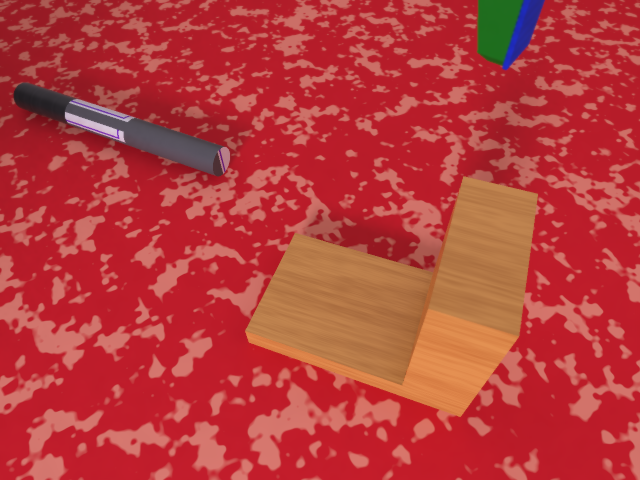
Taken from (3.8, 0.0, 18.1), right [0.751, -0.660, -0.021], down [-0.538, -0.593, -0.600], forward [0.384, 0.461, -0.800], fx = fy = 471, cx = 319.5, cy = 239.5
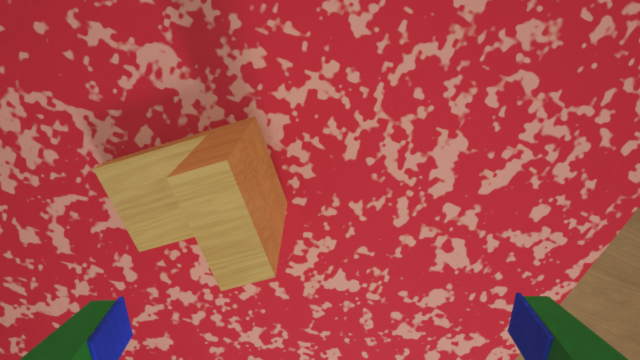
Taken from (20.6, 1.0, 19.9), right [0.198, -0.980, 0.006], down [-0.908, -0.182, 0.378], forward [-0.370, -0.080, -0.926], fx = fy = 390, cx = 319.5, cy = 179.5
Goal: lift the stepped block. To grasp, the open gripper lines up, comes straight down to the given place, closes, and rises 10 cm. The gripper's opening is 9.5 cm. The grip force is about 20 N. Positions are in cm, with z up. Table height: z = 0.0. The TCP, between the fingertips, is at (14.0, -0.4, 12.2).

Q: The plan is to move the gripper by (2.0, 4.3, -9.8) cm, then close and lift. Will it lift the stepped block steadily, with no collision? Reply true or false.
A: false

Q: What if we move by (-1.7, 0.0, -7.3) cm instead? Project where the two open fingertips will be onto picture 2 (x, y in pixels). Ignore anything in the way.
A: (202, 229) and (420, 227)

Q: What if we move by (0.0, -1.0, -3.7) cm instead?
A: (207, 243) and (488, 241)

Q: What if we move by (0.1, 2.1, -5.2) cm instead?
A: (135, 205) and (394, 202)
